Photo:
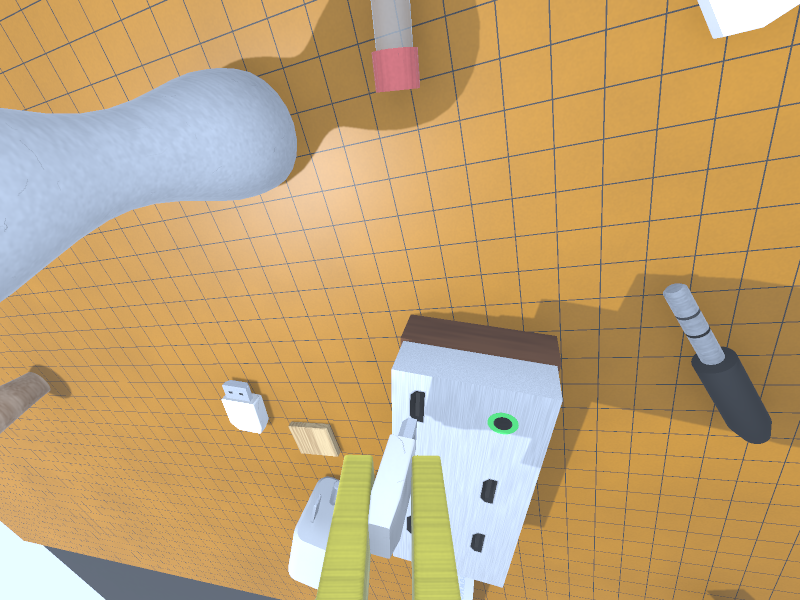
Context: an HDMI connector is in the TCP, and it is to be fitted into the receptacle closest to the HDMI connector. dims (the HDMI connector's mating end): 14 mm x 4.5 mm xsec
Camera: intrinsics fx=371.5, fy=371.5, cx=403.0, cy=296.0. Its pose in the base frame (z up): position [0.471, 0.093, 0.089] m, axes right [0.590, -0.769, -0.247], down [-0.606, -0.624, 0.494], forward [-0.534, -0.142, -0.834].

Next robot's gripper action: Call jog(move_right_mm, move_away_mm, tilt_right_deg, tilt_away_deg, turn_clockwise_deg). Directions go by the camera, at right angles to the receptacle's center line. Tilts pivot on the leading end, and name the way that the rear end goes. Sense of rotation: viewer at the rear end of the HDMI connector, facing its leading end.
jog(0.0, 0.0, -1, 0, 0)

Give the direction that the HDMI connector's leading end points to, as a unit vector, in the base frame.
[-0.01, 0.01, -1.00]

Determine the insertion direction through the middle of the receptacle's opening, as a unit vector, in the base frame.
[0.00, 0.00, -1.00]
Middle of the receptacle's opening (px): [417, 406]
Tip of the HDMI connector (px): [409, 432]
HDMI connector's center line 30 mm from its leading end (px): [382, 531]
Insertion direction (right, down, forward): [0.25, -0.49, 0.83]
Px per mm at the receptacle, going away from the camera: 2.1
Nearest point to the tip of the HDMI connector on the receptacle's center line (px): [409, 432]
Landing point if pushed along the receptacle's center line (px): [417, 406]
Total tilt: 1°
